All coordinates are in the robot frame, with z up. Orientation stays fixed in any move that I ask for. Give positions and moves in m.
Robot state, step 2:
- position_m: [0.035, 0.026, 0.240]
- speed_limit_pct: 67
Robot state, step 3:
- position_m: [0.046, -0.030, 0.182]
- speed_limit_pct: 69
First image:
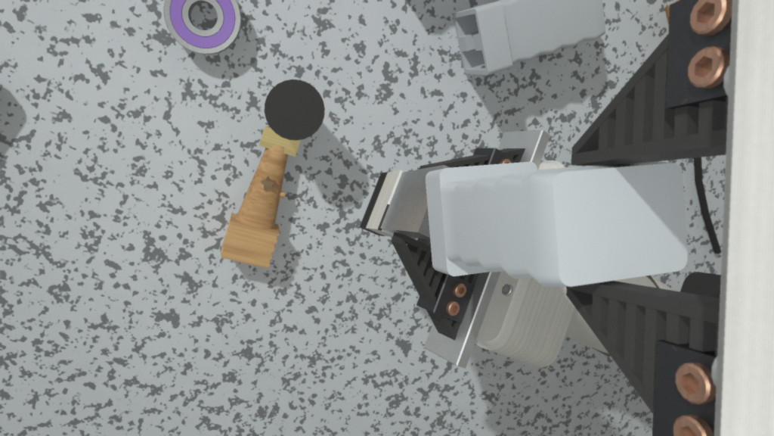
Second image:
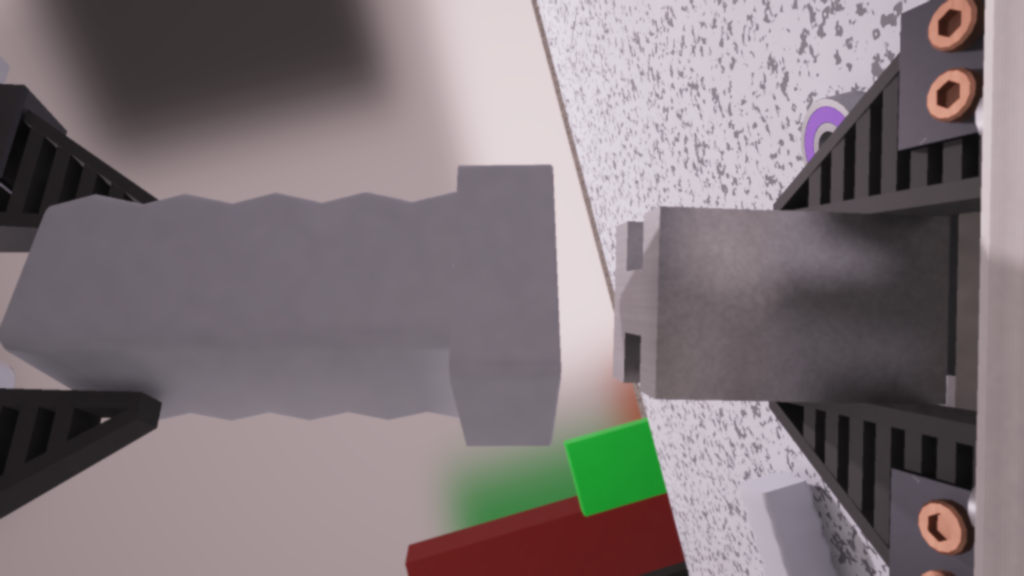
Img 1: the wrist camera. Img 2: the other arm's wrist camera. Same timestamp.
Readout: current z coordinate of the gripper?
0.182
